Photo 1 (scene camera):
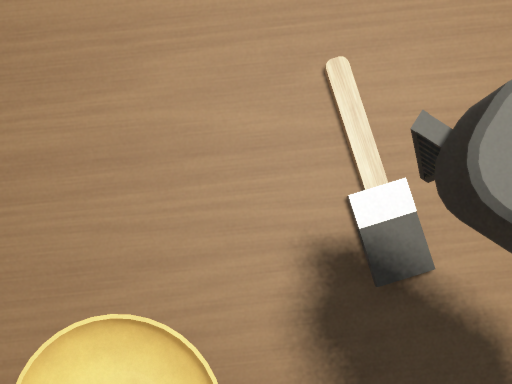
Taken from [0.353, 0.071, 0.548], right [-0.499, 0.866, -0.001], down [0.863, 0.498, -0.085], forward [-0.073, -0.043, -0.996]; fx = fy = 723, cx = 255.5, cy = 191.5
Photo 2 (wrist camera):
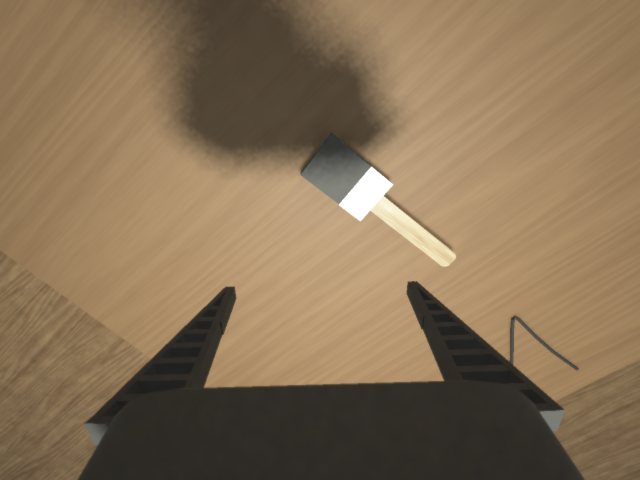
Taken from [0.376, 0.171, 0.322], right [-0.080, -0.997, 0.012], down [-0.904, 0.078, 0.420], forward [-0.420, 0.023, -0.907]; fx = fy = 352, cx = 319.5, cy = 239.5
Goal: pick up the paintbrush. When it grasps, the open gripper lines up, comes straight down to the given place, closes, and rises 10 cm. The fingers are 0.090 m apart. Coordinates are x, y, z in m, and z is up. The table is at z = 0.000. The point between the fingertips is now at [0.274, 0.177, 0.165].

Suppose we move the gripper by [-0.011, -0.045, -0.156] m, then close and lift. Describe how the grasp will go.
It's held firmly, and lifts cleanly.
